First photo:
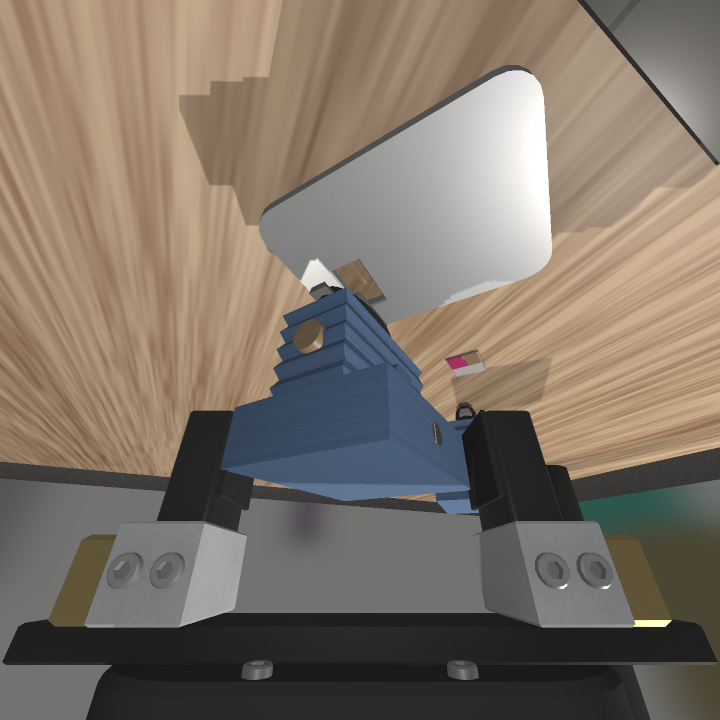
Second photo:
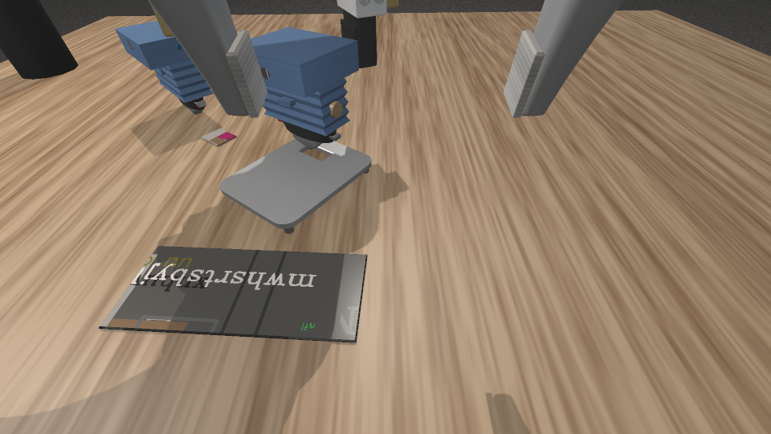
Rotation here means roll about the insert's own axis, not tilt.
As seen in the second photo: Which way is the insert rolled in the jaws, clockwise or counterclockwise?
counterclockwise
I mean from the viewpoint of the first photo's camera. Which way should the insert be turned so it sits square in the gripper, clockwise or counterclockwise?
clockwise
